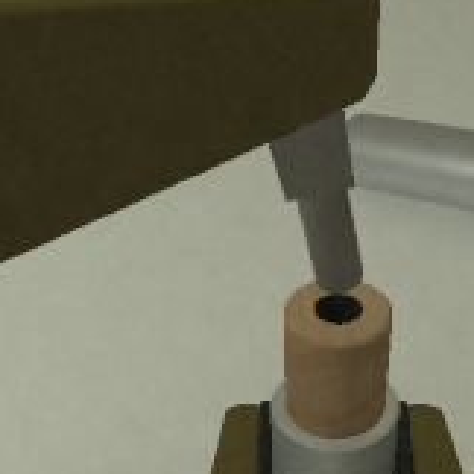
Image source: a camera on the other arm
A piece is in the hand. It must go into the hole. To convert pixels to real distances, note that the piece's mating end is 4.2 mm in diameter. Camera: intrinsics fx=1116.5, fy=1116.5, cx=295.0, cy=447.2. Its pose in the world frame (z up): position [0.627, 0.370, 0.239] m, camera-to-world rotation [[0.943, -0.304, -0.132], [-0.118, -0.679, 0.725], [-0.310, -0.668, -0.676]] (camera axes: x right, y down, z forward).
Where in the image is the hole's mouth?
(338, 308)
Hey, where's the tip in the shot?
(339, 277)
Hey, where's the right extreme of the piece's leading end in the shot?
(363, 275)
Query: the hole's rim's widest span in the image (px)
45 px
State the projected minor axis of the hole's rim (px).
29 px
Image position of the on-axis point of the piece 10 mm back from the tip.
(320, 186)
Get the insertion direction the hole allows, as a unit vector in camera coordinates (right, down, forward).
[0.00, 0.69, 0.72]
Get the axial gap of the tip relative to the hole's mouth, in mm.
10 mm
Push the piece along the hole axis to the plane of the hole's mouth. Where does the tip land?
(337, 359)
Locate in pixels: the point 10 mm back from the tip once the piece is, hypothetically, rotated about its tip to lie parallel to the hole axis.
(342, 179)
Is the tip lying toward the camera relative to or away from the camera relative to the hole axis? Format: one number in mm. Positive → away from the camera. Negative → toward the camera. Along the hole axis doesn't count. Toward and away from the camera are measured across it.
-8
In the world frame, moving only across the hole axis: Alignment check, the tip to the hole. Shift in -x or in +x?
+x
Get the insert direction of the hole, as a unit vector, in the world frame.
[-0.30, 0.06, -0.95]
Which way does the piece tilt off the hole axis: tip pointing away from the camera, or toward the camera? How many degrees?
away, 5°
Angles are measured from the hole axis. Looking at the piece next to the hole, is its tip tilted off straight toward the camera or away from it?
Its tip is tilted off away from the camera.
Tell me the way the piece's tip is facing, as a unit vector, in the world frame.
[-0.11, 0.11, -0.99]
